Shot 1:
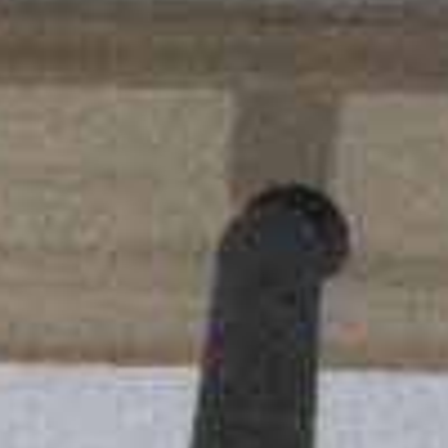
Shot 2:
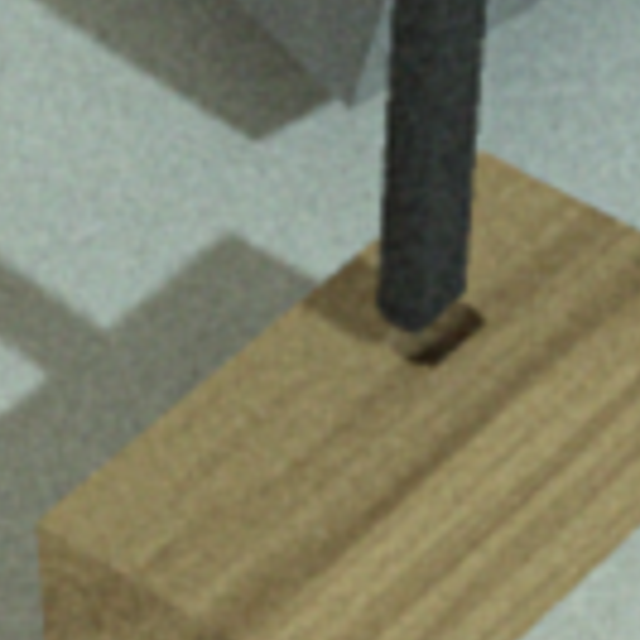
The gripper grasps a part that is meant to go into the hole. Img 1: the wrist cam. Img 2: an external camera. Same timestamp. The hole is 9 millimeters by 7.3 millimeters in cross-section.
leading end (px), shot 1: x=270, y=253
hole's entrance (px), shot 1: x=291, y=241
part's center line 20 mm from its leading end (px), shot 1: x=261, y=357
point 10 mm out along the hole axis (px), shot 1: x=291, y=282
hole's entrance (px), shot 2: x=435, y=331
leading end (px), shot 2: x=421, y=303
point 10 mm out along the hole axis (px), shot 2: x=437, y=244
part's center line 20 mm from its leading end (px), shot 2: x=432, y=131
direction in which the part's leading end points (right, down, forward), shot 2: [0.02, 0.65, 0.76]
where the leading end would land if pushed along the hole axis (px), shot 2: x=421, y=339
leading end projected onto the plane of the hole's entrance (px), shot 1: x=270, y=236
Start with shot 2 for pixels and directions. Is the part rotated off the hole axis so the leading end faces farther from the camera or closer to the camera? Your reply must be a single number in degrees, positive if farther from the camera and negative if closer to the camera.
+3
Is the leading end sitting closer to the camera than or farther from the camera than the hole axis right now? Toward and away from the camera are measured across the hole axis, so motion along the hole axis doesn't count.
closer
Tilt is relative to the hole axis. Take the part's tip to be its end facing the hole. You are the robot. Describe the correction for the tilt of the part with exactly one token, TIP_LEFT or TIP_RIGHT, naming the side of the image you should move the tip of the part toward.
TIP_RIGHT
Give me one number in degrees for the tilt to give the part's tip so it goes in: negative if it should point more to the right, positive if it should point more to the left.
-2°
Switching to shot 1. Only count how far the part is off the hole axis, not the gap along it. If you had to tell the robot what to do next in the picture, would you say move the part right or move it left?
I'd say move it right.
